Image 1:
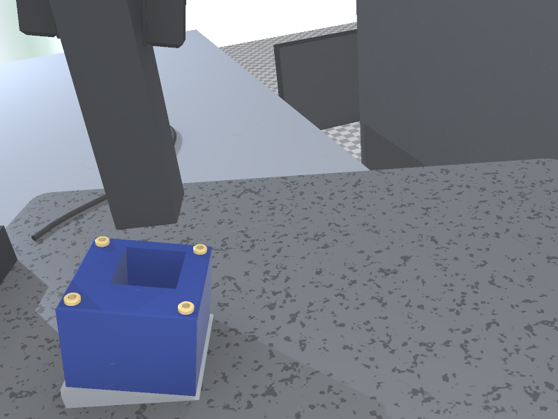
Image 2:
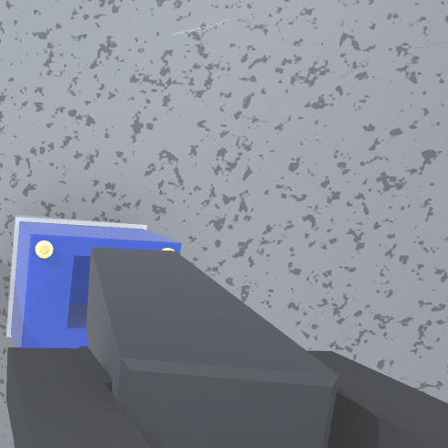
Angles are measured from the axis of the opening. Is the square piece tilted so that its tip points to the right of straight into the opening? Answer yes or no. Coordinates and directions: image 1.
yes

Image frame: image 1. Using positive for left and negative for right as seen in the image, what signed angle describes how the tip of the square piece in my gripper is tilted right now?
-11°

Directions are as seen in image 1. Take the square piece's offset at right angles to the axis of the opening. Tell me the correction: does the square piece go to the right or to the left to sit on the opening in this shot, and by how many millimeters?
To the left, 1.8 millimeters

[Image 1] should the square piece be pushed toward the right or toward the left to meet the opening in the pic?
toward the left

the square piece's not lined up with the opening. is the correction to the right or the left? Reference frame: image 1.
to the left

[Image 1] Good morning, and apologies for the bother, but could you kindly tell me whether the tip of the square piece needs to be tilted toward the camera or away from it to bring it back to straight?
Away

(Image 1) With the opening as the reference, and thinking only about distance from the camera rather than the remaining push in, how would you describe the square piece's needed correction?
Closer to the camera

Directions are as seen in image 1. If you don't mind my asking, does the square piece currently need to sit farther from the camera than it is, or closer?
closer

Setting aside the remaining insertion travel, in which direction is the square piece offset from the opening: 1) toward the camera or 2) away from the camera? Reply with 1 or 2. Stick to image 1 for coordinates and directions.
2

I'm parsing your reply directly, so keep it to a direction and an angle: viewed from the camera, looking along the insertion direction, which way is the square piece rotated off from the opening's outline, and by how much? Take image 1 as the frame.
counterclockwise 2°

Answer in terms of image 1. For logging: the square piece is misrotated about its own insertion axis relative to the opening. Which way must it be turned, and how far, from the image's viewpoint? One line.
clockwise 2 degrees

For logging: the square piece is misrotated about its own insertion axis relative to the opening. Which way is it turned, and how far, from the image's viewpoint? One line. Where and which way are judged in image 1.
counterclockwise 2 degrees
